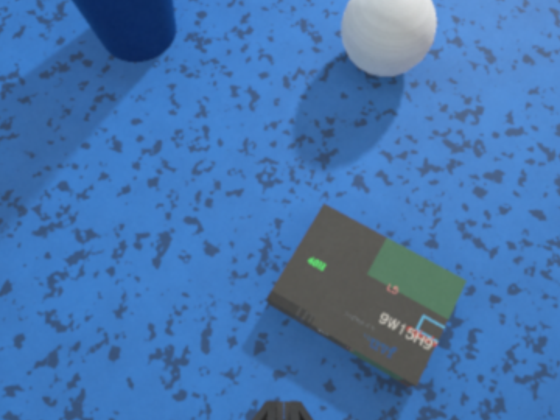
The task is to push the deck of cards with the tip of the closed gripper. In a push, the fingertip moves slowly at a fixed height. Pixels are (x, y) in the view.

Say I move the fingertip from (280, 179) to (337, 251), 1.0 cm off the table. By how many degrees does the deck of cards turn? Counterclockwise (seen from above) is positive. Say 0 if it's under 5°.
0
